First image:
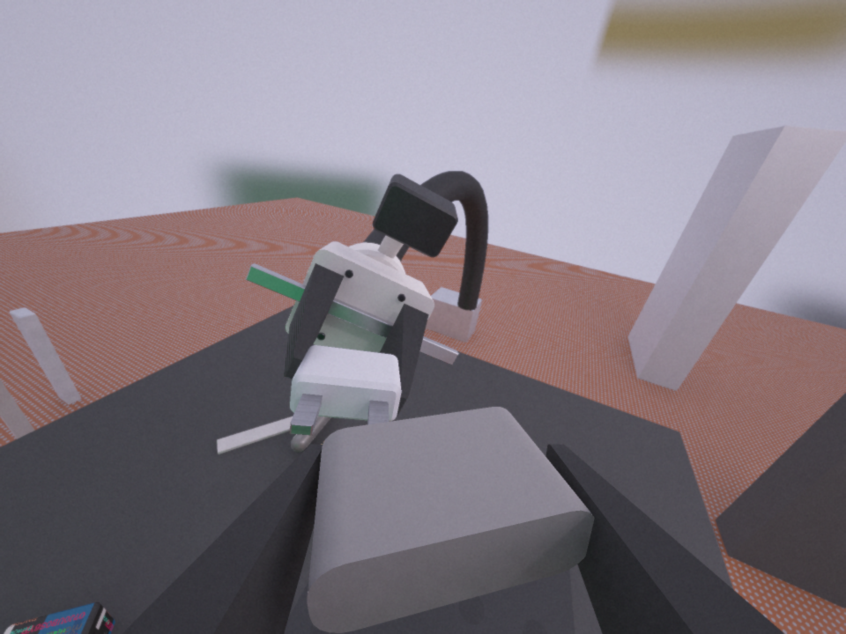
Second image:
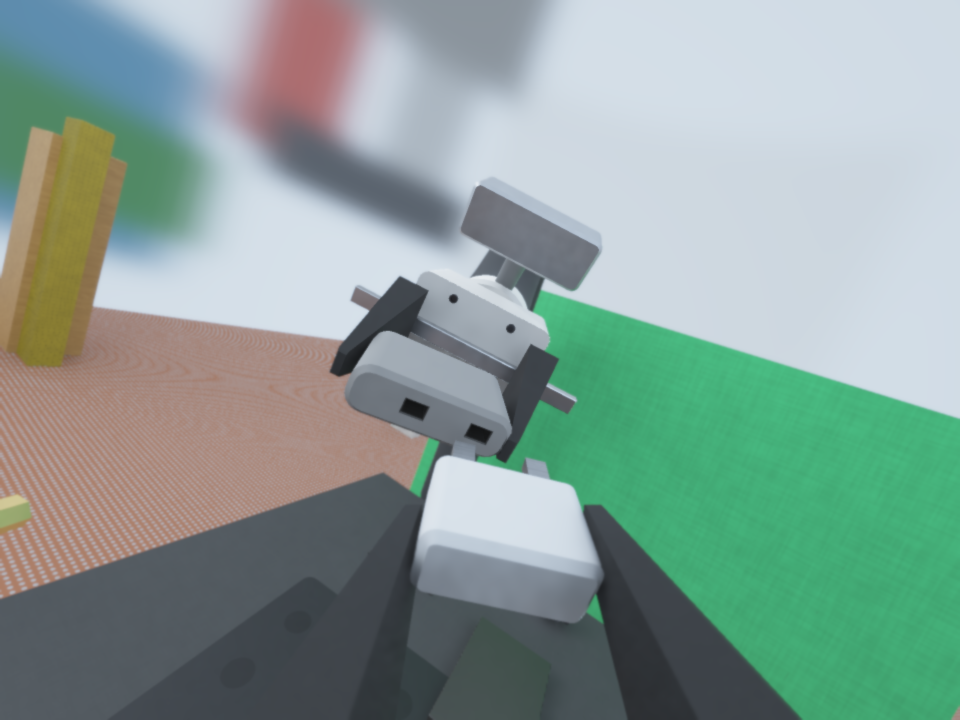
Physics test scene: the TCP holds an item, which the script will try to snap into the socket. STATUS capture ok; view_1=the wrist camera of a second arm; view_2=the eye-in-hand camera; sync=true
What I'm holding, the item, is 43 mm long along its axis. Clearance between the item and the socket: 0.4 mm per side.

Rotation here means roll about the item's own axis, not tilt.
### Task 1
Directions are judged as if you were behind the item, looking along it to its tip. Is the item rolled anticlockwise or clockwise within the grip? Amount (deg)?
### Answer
clockwise, 16°
